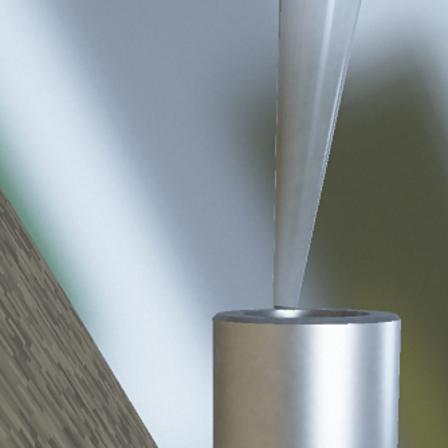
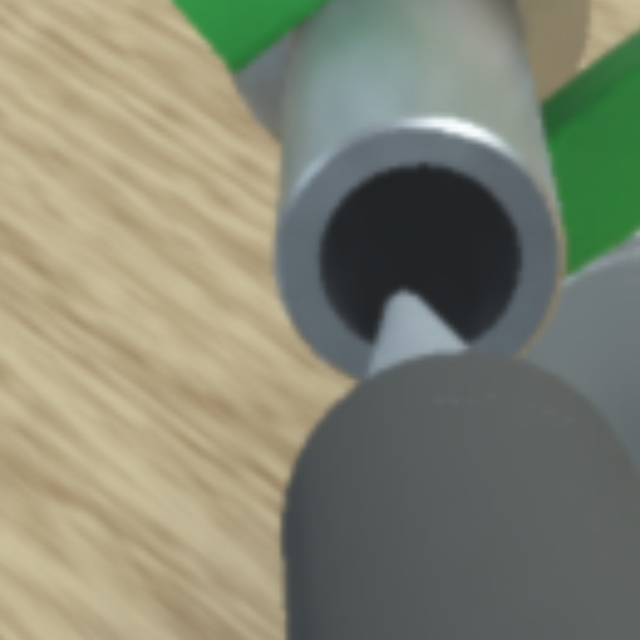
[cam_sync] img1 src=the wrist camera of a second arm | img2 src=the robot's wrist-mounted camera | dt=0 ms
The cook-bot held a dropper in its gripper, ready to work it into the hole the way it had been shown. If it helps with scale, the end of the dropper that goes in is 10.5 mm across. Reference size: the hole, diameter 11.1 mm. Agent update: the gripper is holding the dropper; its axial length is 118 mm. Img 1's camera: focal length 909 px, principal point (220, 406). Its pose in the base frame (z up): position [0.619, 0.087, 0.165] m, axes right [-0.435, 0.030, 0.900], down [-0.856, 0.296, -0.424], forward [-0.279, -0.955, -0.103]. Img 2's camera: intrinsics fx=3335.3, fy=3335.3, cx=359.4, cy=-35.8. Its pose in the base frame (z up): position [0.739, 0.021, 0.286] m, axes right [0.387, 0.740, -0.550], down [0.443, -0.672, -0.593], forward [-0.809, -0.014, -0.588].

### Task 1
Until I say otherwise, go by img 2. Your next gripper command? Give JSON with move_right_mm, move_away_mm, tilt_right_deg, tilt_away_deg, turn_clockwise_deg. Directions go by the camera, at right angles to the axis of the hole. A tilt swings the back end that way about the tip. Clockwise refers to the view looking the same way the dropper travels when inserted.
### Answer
{"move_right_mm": 1.0, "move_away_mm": -2.8, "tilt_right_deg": -2, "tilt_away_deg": 9, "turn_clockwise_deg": 0}
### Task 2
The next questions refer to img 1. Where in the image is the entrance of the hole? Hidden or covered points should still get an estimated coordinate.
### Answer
(305, 313)
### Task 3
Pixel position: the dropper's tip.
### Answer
(284, 308)
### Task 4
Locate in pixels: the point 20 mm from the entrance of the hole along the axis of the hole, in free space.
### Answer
(308, 69)
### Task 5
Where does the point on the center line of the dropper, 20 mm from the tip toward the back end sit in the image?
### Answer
(311, 68)
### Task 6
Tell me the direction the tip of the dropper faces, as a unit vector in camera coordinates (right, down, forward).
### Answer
[-0.09, 0.96, 0.28]
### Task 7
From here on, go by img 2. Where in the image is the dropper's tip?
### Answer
(404, 312)
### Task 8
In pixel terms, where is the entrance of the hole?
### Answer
(420, 260)
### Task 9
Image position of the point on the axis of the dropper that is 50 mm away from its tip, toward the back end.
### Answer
(465, 545)
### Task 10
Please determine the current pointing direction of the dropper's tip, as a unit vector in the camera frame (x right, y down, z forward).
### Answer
[-0.04, -0.08, 1.00]
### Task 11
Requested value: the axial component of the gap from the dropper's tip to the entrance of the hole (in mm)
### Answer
0.3 mm
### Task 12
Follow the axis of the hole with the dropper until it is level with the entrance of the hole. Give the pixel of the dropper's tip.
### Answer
(404, 310)
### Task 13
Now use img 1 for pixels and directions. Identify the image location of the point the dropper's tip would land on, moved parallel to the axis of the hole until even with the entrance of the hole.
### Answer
(284, 311)
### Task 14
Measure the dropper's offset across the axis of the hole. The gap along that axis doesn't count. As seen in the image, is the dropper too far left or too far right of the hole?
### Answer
Too far left
